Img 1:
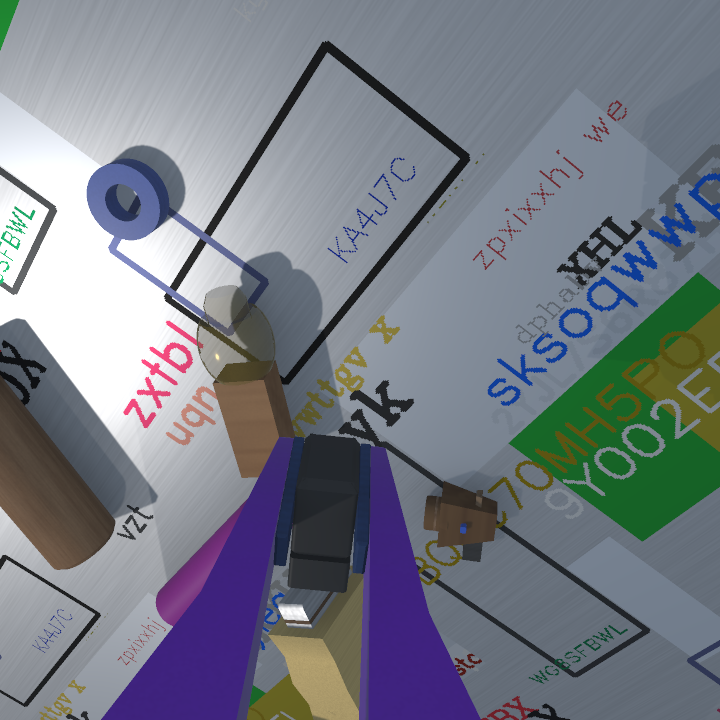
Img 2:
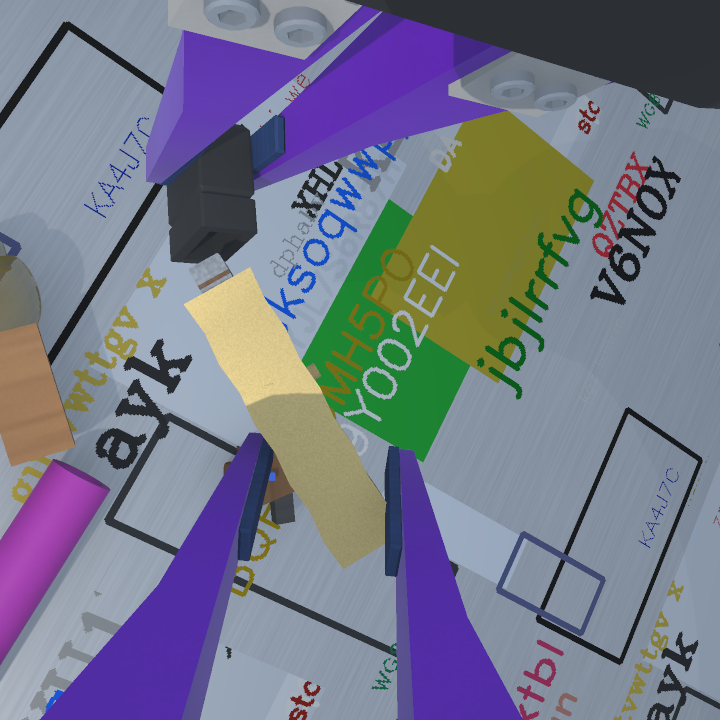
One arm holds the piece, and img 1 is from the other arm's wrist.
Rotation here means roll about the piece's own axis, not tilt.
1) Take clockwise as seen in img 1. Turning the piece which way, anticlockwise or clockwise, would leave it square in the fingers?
Clockwise
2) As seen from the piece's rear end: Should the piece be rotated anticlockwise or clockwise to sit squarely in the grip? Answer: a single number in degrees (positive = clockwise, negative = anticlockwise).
-5
